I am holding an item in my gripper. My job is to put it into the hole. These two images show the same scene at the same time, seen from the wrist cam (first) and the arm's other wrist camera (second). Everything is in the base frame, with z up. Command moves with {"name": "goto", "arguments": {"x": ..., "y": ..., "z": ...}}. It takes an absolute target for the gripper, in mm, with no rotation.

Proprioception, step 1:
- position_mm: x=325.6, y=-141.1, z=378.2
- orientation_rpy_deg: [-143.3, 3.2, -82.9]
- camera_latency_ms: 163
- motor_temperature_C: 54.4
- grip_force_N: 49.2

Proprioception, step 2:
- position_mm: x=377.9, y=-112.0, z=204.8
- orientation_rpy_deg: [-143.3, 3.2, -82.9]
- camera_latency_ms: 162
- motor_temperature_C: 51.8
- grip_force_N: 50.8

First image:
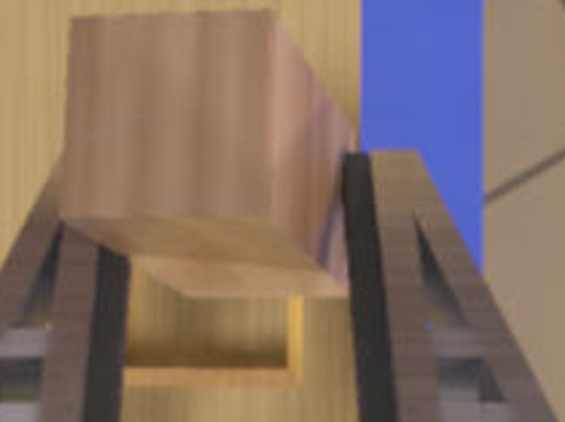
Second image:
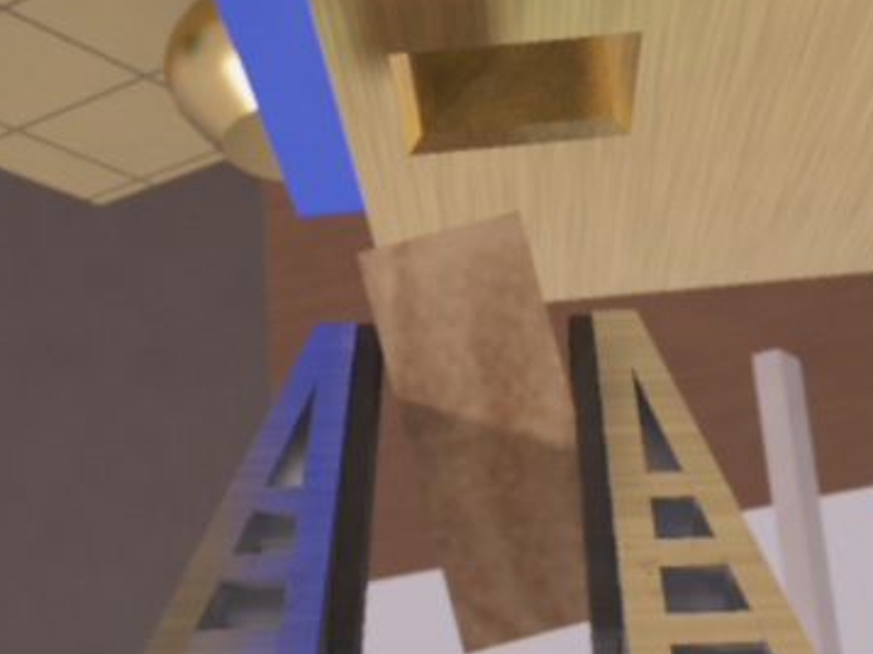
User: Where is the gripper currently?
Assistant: x=377.9, y=-112.0, z=204.8
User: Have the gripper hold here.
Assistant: {"name": "goto", "arguments": {"x": 377.9, "y": -112.0, "z": 204.8}}
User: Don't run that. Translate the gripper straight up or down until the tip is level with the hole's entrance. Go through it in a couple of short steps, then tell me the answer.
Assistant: Now at x=377.9, y=-112.0, z=204.8
Move by x=0.0, y=0.0, z=-10.8
x: 377.9 + 0.0 = 377.9
y: -112.0 + 0.0 = -112.0
z: 204.8 - 10.8 = 194.0
Answer: {"name": "goto", "arguments": {"x": 377.9, "y": -112.0, "z": 194.0}}
